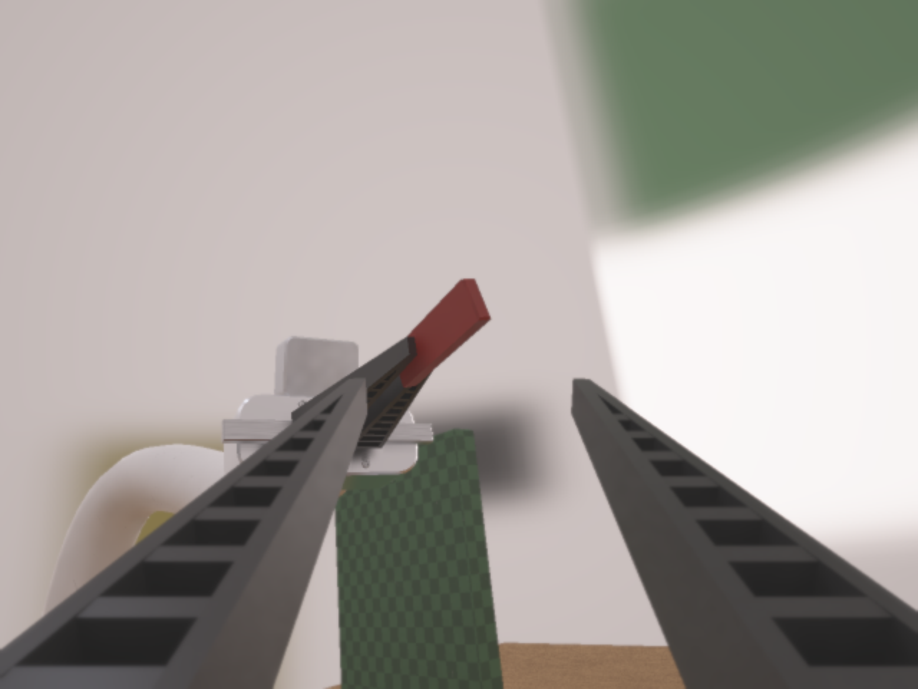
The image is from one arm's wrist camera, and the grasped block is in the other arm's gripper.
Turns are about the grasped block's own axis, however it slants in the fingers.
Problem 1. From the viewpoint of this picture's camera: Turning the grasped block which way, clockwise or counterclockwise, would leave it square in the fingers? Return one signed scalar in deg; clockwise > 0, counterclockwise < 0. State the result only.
+13

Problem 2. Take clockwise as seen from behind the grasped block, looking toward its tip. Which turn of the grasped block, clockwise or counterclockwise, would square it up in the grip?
Counterclockwise

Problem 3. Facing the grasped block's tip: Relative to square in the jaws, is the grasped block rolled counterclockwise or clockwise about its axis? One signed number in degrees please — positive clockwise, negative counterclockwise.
-13

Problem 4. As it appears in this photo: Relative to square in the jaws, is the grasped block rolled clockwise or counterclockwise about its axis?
Counterclockwise
